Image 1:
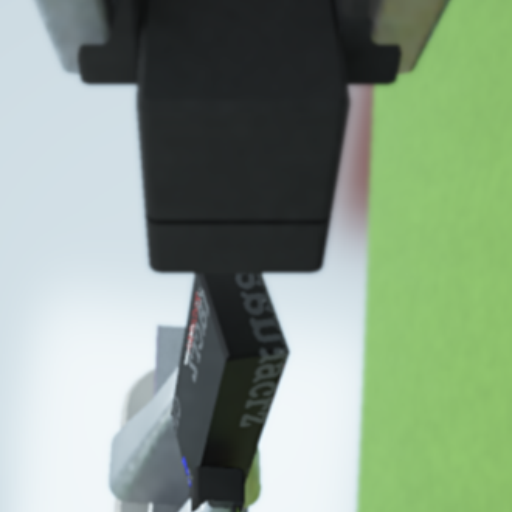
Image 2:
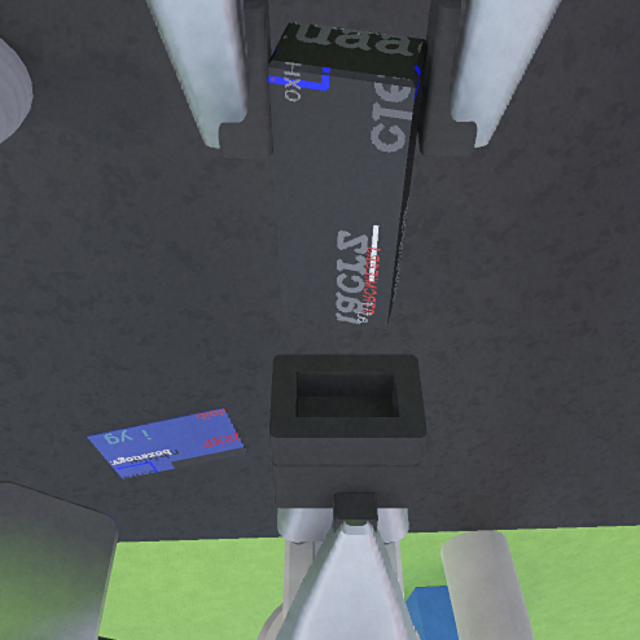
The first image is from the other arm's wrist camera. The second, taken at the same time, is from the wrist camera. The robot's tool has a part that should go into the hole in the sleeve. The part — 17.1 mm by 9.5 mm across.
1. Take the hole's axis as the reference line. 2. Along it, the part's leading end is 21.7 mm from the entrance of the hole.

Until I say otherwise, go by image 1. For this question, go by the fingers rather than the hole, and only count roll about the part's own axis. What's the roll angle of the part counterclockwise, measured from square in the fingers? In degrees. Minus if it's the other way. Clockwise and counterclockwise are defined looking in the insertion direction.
-14

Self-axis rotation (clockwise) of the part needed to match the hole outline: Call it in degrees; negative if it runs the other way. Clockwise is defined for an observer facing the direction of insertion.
-14

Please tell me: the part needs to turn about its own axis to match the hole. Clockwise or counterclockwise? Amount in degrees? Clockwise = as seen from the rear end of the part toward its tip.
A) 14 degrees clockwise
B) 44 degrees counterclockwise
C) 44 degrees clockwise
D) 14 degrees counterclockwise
D

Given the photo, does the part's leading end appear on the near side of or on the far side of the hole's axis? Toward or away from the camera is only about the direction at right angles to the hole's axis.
near side

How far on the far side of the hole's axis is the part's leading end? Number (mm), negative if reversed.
-2

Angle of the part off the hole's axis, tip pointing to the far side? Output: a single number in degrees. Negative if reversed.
1

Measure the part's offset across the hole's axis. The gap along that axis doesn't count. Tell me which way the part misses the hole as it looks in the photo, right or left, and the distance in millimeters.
Right, 2 millimeters

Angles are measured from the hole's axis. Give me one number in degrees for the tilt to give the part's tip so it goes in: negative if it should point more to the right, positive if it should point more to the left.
+7°

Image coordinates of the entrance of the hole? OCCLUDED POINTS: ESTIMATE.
[233, 186]

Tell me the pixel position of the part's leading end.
[242, 305]

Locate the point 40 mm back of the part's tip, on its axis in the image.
[208, 442]

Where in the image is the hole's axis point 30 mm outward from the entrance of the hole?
[228, 330]

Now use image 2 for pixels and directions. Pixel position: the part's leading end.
[340, 299]

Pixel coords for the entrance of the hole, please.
[346, 394]

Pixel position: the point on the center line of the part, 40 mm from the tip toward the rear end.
[348, 77]

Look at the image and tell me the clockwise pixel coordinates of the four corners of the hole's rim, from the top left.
[297, 371], [395, 372], [399, 417], [295, 417]

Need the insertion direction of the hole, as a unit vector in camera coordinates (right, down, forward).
[0.00, 0.67, 0.74]

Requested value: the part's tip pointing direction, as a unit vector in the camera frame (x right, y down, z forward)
[0.00, 0.58, 0.82]

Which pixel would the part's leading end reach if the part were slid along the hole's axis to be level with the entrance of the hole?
[337, 386]

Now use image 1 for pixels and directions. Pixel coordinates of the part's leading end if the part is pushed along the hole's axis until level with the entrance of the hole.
[248, 196]

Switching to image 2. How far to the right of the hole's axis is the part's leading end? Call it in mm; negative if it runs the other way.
-2

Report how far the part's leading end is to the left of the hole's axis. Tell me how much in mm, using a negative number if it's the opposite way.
2

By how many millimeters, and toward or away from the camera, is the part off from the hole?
2 mm away from the camera.

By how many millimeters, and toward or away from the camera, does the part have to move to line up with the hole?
2 mm toward the camera.
